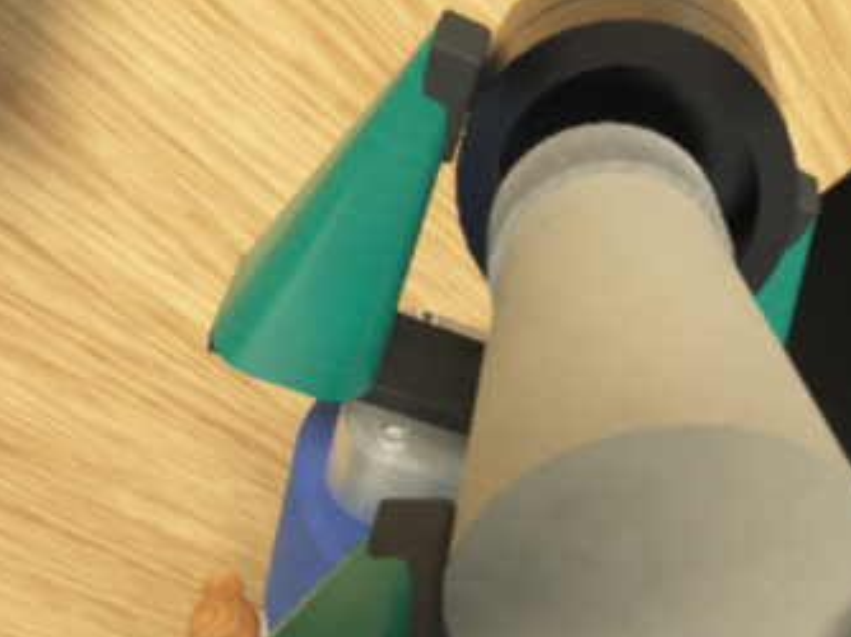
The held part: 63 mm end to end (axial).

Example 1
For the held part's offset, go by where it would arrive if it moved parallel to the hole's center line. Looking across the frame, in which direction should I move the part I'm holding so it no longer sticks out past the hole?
To the right.

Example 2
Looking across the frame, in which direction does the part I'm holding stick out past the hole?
To the left.

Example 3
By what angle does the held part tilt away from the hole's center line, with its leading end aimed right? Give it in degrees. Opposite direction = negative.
-5.8

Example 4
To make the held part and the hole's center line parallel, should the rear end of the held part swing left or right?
left

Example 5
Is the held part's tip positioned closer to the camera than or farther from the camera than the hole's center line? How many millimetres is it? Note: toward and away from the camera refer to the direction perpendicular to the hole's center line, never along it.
3 mm farther

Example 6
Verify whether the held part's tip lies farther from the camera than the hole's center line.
yes

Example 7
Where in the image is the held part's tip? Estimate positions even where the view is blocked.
[604, 237]

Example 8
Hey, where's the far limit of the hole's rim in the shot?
[622, 322]

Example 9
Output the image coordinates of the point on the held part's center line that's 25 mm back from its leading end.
[623, 346]

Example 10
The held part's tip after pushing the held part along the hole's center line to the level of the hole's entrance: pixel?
[604, 230]
